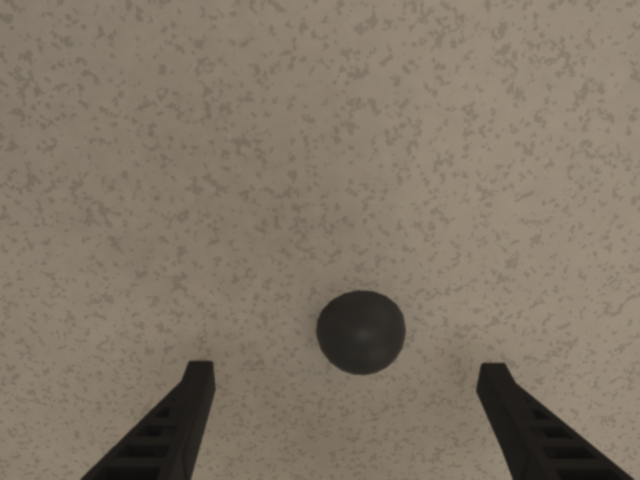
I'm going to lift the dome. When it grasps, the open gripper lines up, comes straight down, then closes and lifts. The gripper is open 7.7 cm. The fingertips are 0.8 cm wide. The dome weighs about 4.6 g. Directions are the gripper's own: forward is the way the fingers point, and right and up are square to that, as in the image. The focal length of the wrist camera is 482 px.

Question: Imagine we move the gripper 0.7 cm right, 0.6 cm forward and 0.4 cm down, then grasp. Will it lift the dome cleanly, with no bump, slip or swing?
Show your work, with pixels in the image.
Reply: Open fingertips: [242, 372] and [493, 374]
Their height above the table: 2.1 cm
Way in: clear.
Between the pads: nothing. They close 0.6 cm short of it.
Answer: No
